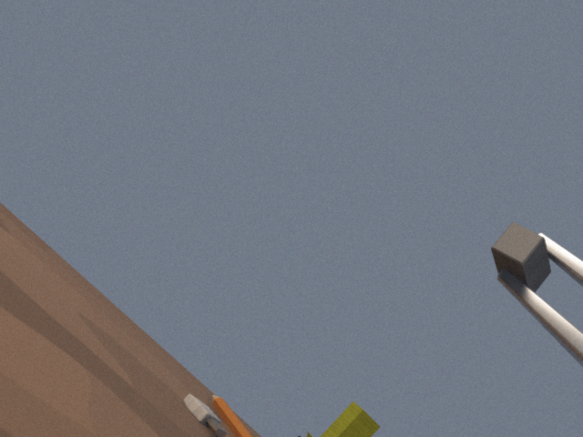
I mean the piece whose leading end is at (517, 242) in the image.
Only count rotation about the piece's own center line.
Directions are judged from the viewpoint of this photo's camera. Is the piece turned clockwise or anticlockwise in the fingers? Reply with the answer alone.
Anticlockwise
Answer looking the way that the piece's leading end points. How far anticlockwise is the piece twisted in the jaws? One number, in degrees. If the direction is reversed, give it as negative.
-7
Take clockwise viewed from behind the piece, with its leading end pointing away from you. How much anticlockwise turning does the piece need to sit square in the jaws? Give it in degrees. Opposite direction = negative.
7
